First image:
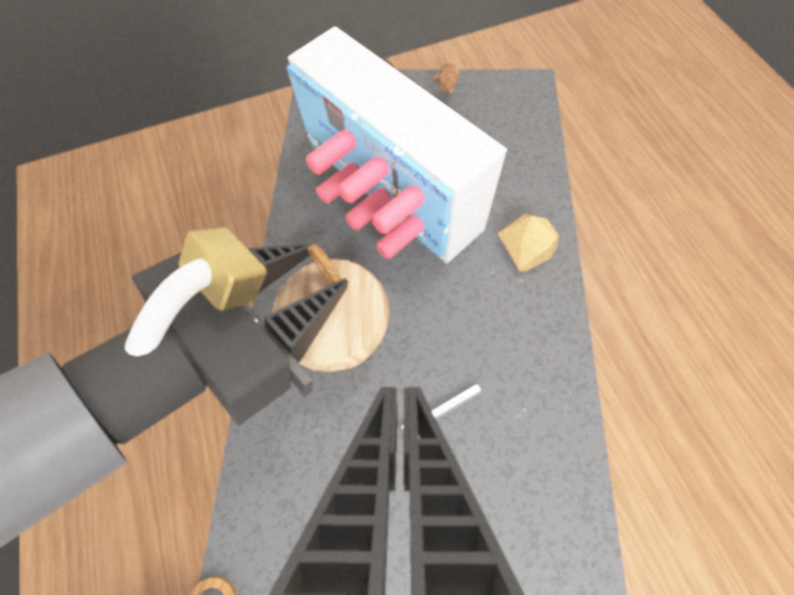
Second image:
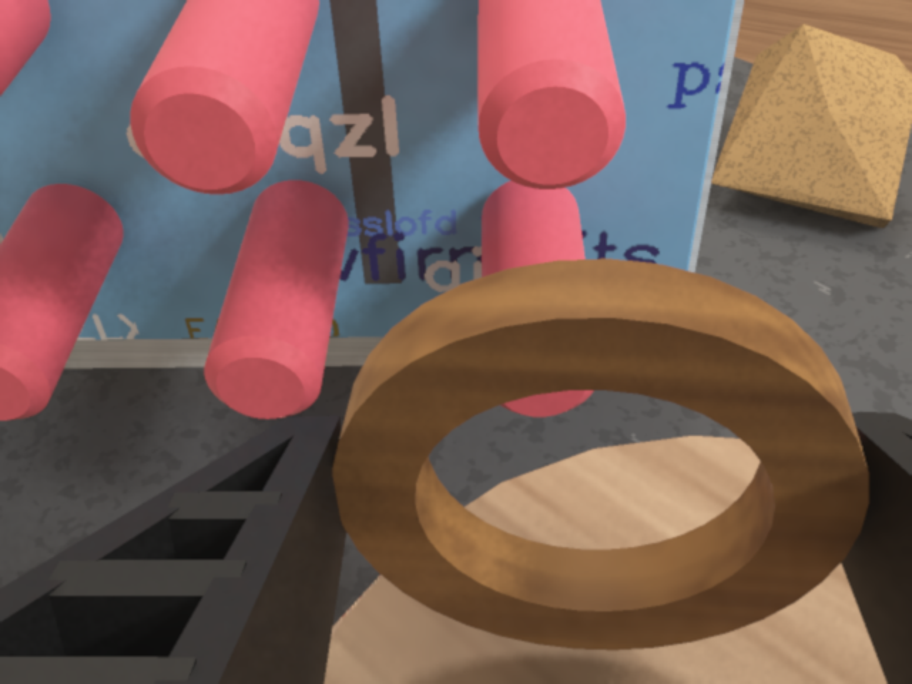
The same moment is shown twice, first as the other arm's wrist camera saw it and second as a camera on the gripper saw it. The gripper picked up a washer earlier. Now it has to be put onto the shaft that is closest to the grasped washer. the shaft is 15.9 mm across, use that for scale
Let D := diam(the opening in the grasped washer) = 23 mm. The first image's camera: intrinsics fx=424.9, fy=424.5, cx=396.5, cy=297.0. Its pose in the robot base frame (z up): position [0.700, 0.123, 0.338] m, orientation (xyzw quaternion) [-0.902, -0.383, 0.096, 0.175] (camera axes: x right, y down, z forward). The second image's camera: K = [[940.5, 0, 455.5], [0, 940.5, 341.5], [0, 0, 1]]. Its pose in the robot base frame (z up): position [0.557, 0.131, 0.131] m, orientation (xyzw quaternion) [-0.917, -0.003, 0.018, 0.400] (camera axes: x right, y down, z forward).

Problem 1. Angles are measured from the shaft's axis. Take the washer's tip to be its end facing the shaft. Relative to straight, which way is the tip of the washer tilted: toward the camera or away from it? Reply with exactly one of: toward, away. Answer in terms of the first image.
toward
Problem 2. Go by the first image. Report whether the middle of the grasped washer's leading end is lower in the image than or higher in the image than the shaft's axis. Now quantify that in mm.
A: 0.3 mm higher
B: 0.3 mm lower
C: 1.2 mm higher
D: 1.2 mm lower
C
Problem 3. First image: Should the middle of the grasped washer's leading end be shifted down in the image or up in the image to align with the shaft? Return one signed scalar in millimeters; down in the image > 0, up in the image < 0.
1.2
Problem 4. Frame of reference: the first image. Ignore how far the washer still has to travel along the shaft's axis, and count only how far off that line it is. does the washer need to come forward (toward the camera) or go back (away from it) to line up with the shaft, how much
back, 2.0 mm
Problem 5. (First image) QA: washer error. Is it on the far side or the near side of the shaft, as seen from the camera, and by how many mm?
Near side, 2.0 mm
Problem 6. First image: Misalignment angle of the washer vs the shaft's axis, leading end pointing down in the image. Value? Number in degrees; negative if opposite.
4
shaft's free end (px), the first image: (378, 226)
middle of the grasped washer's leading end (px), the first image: (328, 264)
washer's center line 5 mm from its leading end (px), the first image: (322, 268)
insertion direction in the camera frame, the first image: [0.72, -0.65, 0.24]
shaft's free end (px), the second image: (552, 137)
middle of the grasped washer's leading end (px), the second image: (590, 451)
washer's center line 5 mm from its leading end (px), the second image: (590, 509)
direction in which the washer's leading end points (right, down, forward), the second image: [0.10, -0.67, 0.73]
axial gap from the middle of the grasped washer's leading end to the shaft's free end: 45.6 mm
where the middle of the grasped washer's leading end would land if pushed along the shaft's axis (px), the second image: (552, 117)
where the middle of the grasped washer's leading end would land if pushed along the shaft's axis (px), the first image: (377, 224)
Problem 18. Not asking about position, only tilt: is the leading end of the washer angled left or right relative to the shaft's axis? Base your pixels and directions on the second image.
right
